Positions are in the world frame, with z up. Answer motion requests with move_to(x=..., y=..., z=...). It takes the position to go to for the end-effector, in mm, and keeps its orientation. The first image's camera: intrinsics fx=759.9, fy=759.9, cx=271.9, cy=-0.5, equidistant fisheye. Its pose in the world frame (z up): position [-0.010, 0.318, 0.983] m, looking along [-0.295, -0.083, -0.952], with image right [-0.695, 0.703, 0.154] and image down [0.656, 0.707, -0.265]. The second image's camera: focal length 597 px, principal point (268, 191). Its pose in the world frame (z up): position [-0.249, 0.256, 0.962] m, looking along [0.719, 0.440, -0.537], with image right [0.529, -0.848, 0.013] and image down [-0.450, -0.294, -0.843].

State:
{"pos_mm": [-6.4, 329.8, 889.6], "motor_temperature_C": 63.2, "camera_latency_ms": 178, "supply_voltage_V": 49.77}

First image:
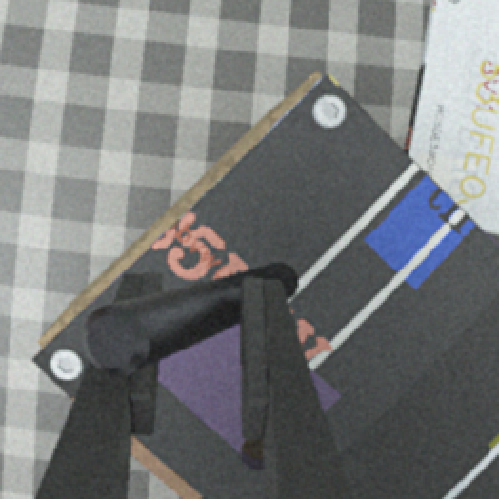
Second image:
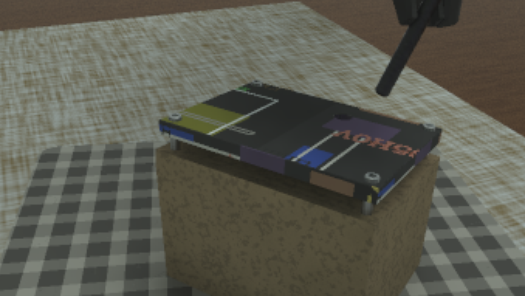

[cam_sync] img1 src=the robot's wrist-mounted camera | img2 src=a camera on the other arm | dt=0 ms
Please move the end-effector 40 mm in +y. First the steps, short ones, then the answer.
Now at [-6.4, 329.8, 889.6]
Move by [0.0, 40.0, 0.0]
x: -6.4 + 0.0 = -6.4
y: 329.8 + 40.0 = 369.8
z: 889.6 + 0.0 = 889.6
So: move_to(x=-6.4, y=369.8, z=889.6)

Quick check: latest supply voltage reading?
49.77 V
